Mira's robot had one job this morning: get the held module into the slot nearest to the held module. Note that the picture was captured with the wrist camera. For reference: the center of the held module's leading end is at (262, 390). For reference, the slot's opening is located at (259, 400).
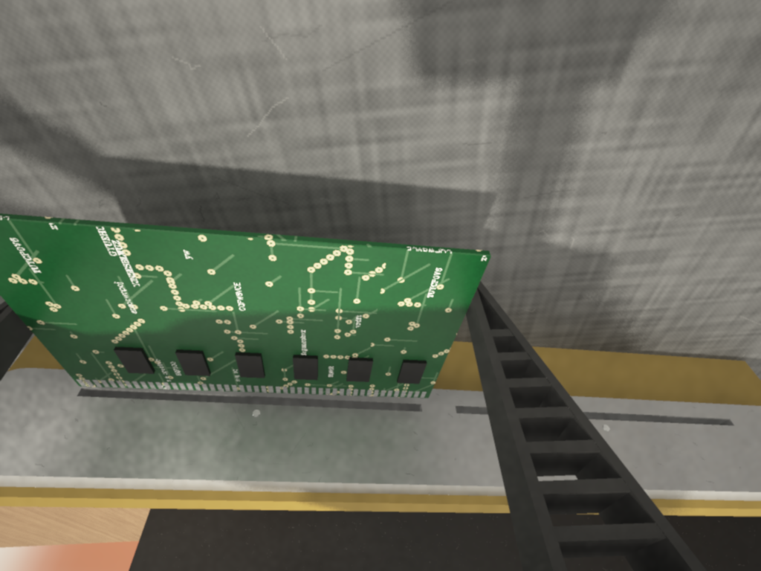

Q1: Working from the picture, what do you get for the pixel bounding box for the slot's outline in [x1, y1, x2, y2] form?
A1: [83, 388, 416, 411]

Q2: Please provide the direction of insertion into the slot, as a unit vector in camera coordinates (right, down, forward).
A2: [-0.14, 0.70, 0.70]

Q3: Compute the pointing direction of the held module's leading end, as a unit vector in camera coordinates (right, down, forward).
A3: [-0.12, 0.69, 0.71]

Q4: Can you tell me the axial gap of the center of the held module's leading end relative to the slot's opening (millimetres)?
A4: 4.7 mm

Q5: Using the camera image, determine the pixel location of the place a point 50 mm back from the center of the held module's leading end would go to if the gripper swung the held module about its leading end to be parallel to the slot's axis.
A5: (244, 262)

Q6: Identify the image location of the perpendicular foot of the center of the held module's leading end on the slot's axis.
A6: (257, 392)

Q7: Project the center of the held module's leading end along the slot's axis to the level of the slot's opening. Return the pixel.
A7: (263, 398)

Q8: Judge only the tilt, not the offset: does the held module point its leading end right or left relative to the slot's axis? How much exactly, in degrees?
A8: Right, 1 deg

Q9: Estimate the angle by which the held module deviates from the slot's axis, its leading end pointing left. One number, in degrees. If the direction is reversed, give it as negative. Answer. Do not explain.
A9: -1

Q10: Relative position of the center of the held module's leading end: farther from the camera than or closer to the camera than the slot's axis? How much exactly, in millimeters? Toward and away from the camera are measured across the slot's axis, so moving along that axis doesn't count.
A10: Farther, 0.3 mm
